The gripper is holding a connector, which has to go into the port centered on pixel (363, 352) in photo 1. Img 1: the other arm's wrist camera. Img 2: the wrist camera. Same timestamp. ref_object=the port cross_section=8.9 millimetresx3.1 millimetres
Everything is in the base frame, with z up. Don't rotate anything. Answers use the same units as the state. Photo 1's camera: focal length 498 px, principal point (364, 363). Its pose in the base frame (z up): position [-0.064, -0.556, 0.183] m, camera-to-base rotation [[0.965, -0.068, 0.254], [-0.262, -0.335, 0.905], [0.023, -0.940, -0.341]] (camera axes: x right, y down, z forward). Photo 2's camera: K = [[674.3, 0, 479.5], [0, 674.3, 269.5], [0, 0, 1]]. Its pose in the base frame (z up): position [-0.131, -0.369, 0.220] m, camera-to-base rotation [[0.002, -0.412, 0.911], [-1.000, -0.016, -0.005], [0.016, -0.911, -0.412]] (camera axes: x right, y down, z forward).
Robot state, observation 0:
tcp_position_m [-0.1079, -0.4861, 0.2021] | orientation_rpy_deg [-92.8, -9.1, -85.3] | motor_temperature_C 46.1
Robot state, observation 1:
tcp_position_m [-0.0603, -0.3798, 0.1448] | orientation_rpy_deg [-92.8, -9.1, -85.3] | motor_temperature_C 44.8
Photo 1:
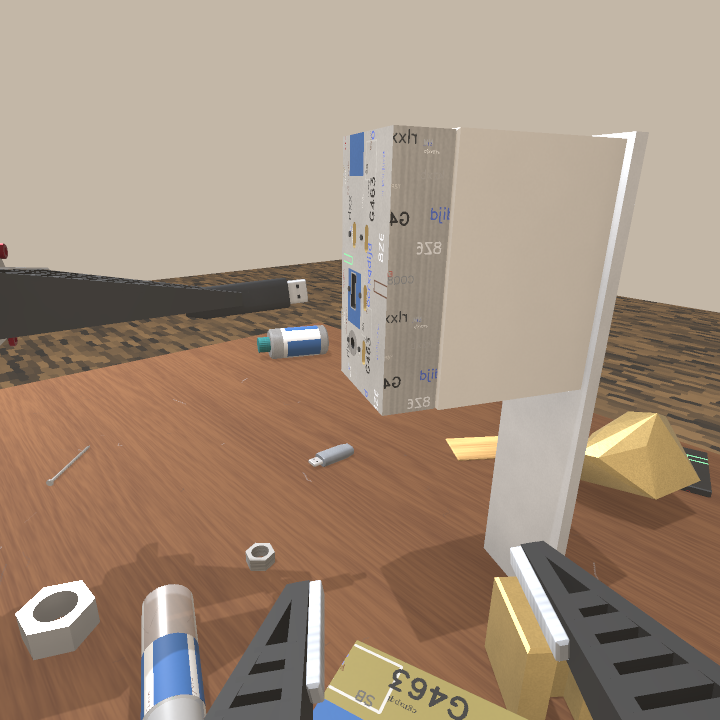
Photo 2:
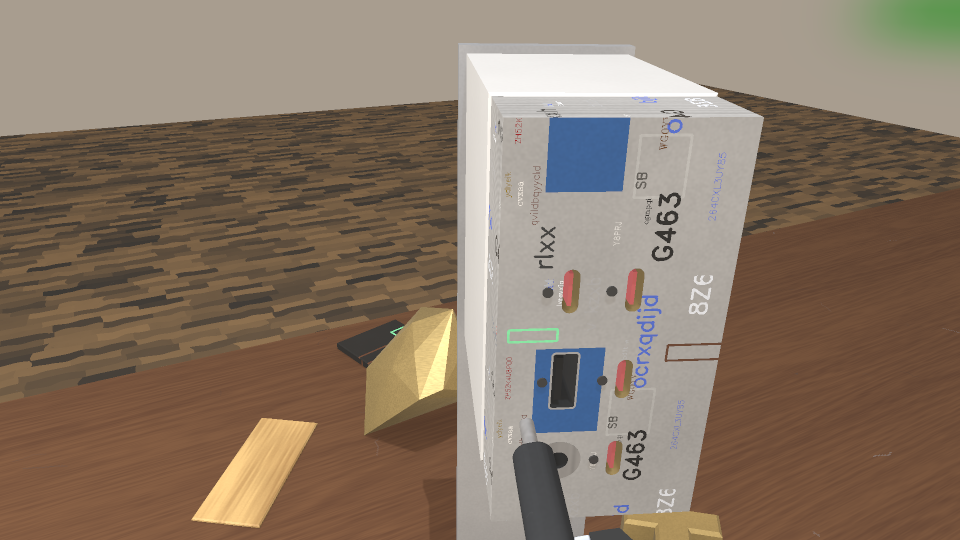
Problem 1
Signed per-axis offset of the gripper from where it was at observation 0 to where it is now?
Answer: [0.0476, 0.1063, -0.0573]
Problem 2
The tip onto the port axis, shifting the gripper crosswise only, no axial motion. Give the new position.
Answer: [-0.0585, -0.4008, 0.1263]
